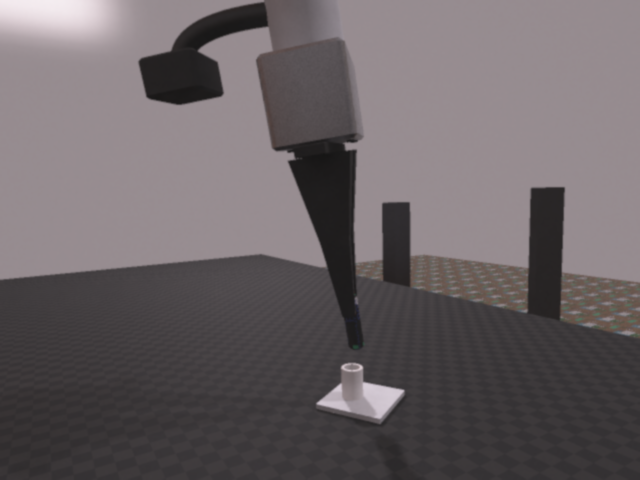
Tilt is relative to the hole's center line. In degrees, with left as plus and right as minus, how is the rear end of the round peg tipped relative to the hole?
+7°
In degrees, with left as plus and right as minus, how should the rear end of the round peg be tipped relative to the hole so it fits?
-7°
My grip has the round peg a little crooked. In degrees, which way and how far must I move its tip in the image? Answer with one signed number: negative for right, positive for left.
7°
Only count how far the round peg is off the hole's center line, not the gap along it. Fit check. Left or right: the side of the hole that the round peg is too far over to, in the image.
Right
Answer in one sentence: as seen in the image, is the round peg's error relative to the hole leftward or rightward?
Its error is rightward.
